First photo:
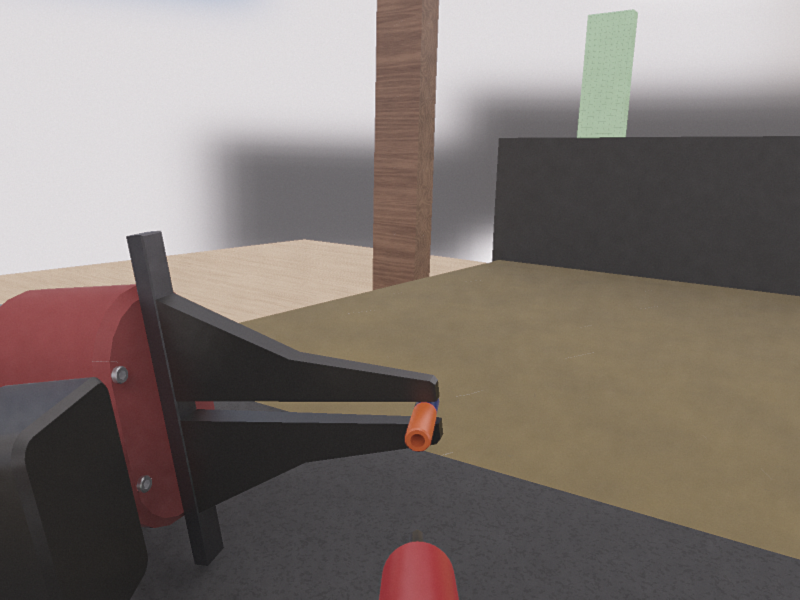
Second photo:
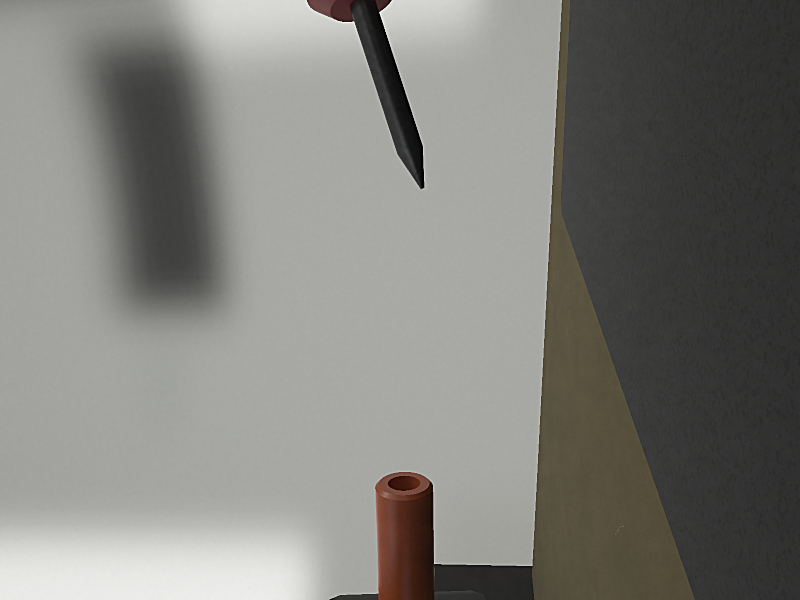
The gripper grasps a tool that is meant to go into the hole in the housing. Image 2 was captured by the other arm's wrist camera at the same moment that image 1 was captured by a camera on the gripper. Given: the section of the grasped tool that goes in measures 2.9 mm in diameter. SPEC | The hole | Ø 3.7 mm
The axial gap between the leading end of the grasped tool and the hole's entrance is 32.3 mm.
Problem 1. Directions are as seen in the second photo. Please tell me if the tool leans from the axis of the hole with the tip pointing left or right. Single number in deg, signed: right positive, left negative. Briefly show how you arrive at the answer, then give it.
Tip at [422, 188]
10 mm back along its center line: [394, 100]
If it were straight, that would be at [421, 92]
The difference has a component of 27.2 px left
At about 9.32 px/mm, that's 27.2 / 9.32 = 2.9 mm
Its rear end leans asin(2.9 / 10) = 17° that way, so its tip points right
Final answer: +17
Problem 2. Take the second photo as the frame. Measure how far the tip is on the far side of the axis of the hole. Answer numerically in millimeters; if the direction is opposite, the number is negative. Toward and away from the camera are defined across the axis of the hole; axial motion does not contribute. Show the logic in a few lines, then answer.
The second photo: tip at [422, 188], hole at [404, 483]
The first photo: tip at [417, 530], hole at [417, 440]
Let g be the gap along the axis, d the offset away from the second photo's camera, and s the offset to the right in the second photo
s ≈ 2.6 mm
In the second photo it looks 30.6 mm out along the axis: 0.9 g + 0.44 d - 0.01 s = 30.6
In the first photo it looks 4.3 mm across the axis (right is positive): 0.95 d + 0.3 s = 4.3
Solving: g = 32.2 mm, d = 3.7 mm
Final answer: +3.7
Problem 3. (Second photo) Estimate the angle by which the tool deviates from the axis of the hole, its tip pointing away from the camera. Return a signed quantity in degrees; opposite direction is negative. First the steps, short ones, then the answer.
If it were straight, the tool would be seen about 91° from end-on
It's seen about 99° from end-on
Its rear end leans 99 - 91 = 8° farther from the camera, so its tip points closer to the camera
Final answer: -8
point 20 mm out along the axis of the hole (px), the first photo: [406, 484]
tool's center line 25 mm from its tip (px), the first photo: [418, 583]
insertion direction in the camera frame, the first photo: [0.15, -0.25, 0.96]
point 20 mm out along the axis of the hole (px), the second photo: [400, 306]
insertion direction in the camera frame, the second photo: [0.02, 0.99, 0.16]
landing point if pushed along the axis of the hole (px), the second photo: [426, 468]
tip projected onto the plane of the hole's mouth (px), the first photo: [433, 450]
